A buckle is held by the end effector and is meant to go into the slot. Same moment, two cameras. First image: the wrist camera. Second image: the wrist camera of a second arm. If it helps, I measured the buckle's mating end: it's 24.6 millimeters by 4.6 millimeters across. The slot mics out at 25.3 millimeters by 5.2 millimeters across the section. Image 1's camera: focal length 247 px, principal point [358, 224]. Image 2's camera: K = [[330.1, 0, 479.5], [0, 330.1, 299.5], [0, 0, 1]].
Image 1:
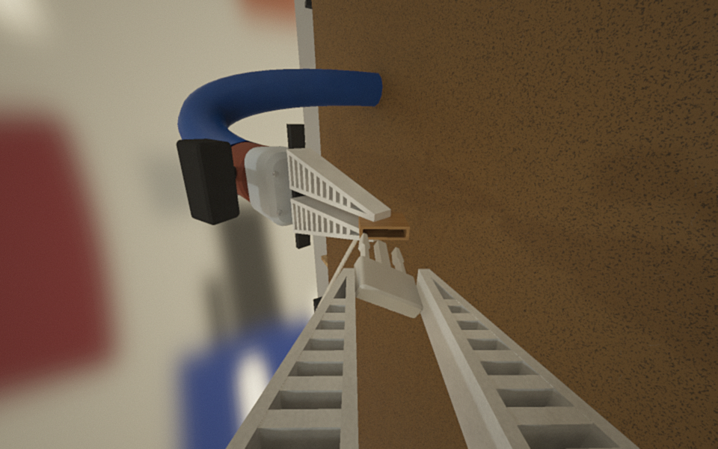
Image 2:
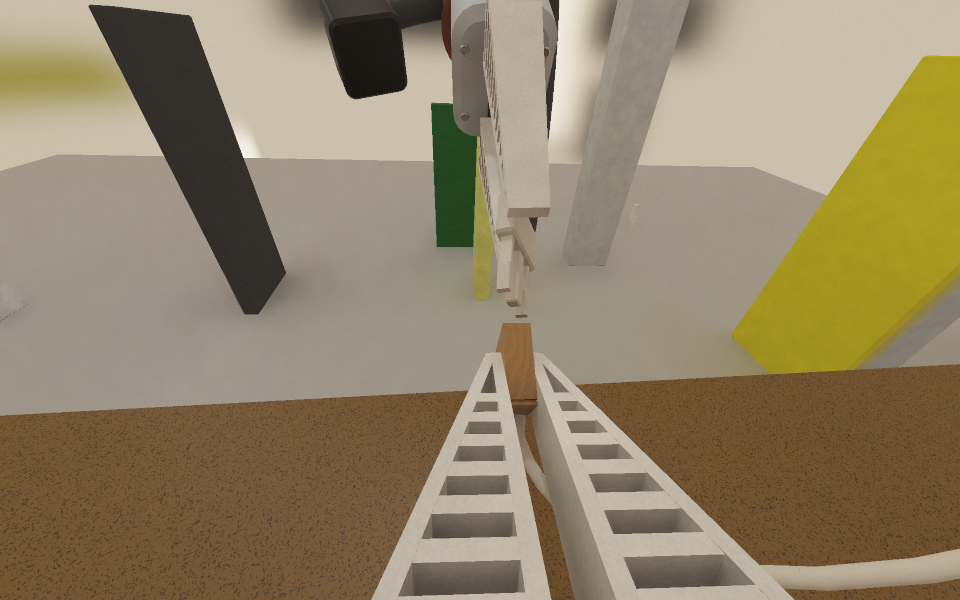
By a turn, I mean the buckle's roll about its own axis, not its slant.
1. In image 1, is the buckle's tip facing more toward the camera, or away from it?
Away
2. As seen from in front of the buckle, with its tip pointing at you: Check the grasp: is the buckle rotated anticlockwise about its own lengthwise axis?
Yes
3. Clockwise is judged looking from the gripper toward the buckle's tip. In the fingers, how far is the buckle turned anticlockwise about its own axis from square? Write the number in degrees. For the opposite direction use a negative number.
-26
